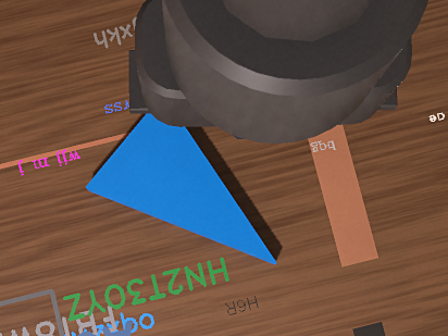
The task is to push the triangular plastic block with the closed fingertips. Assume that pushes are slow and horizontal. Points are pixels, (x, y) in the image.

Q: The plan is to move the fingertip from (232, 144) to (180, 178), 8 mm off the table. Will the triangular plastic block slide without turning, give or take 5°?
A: Yes
